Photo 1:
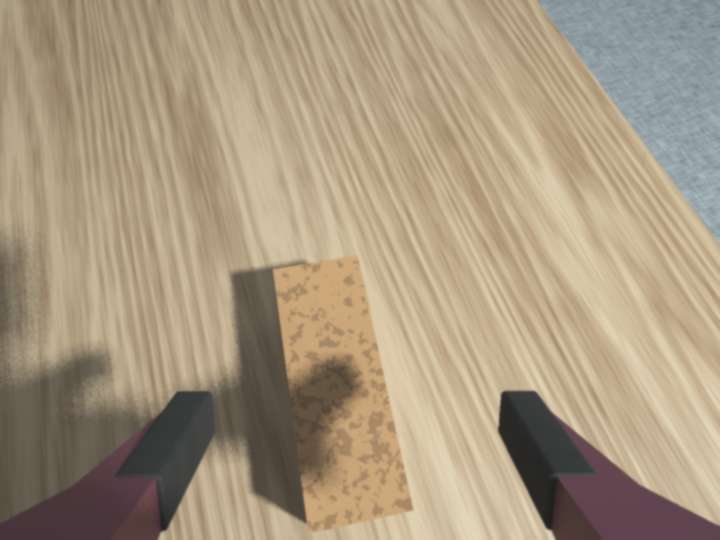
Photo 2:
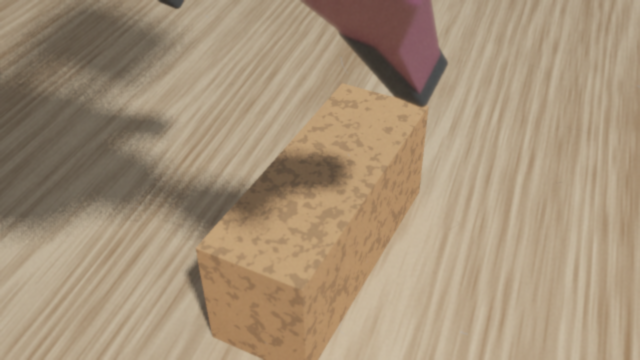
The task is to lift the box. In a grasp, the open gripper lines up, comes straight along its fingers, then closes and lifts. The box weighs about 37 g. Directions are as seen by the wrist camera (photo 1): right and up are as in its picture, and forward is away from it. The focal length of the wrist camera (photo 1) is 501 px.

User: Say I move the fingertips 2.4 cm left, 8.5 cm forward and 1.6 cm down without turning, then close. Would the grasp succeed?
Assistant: No.

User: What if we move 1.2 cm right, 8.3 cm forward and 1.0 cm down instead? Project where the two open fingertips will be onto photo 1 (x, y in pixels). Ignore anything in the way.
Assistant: [305, 379] and [472, 379]

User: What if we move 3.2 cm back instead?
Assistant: [161, 465] and [549, 464]

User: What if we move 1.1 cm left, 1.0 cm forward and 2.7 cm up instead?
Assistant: [184, 295] and [446, 295]

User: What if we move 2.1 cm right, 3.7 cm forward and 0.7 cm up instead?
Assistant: [318, 356] and [535, 355]

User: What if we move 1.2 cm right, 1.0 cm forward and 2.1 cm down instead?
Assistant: [273, 483] and [534, 482]

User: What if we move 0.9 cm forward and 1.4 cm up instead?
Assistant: [224, 345] and [489, 345]

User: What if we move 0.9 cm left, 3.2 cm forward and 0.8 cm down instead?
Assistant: [217, 408] and [440, 408]
